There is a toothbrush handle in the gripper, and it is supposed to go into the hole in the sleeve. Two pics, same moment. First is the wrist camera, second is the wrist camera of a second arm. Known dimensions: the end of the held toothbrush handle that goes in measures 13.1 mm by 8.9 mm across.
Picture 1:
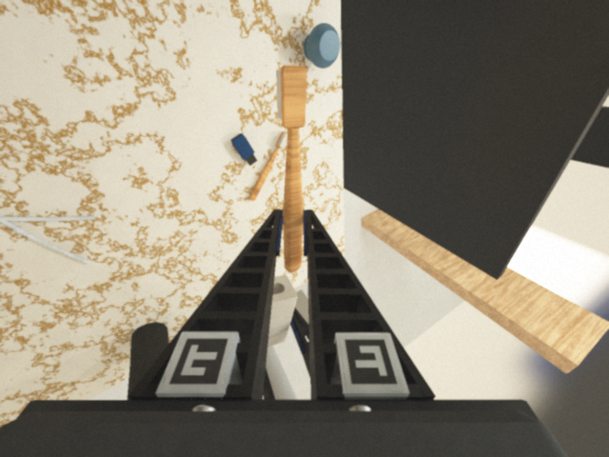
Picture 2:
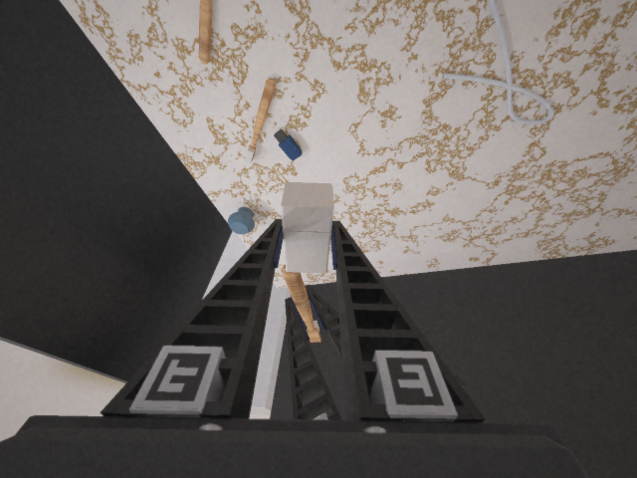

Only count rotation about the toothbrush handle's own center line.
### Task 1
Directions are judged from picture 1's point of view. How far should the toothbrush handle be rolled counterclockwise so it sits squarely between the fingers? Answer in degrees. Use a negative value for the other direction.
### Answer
-24
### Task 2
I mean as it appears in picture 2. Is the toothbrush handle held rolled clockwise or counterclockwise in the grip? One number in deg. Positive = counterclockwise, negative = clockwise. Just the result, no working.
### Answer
-24
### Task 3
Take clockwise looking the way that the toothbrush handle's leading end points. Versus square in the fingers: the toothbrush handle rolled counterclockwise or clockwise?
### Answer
counterclockwise
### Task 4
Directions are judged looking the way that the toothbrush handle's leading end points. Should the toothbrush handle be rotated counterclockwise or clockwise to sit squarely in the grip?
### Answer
clockwise
